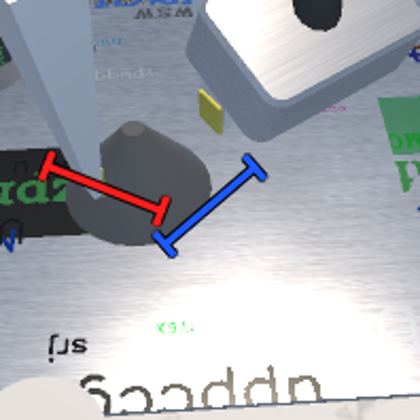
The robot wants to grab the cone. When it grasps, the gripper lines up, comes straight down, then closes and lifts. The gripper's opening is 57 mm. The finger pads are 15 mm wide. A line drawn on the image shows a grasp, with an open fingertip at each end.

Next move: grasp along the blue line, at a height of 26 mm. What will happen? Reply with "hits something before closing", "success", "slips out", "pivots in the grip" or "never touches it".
never touches it
